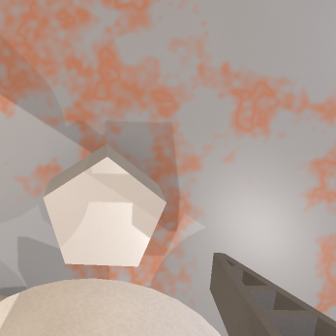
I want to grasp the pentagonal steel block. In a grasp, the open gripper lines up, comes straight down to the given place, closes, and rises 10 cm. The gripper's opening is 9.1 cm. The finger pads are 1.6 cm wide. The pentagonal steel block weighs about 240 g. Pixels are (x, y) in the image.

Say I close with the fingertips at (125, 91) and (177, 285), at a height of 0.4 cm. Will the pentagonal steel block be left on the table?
Yes
